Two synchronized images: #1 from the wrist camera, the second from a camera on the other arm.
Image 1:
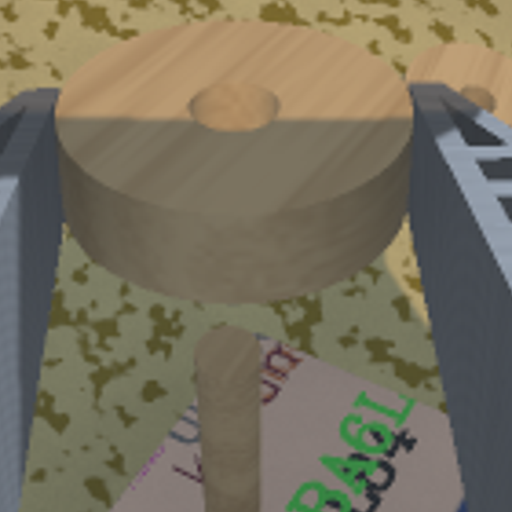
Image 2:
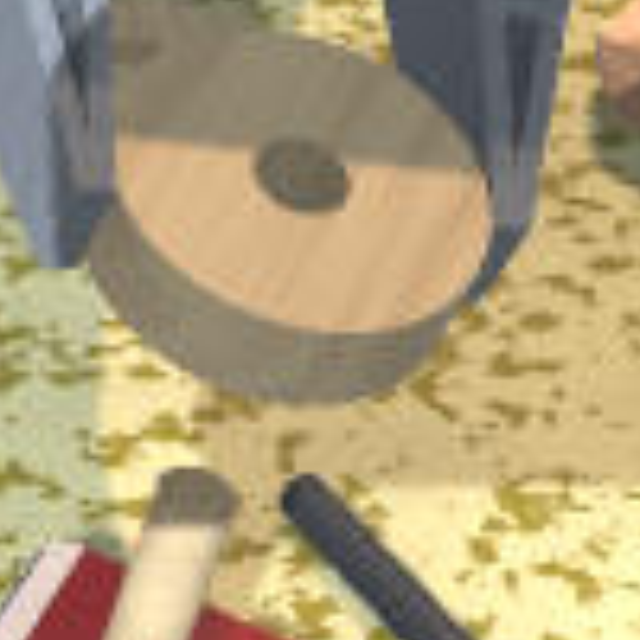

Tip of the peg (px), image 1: [228, 352]
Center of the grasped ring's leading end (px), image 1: [235, 193]
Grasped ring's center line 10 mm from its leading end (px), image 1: [234, 108]
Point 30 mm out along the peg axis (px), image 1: [222, 172]
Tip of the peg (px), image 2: [197, 494]
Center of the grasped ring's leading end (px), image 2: [266, 254]
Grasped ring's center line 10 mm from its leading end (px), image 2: [301, 178]
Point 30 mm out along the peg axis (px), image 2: [288, 238]
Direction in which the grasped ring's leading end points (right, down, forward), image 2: [-0.22, 0.53, 0.82]
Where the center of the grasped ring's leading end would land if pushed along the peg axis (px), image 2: [184, 489]
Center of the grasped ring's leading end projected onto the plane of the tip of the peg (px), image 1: [238, 356]
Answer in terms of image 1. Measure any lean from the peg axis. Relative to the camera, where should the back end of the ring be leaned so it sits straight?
Toward the camera
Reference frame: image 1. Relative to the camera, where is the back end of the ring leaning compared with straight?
Away from the camera
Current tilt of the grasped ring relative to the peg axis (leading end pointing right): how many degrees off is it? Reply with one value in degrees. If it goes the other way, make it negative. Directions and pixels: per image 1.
-1
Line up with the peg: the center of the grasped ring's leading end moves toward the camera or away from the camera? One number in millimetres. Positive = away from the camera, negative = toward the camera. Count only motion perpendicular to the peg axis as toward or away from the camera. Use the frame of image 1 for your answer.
0.6
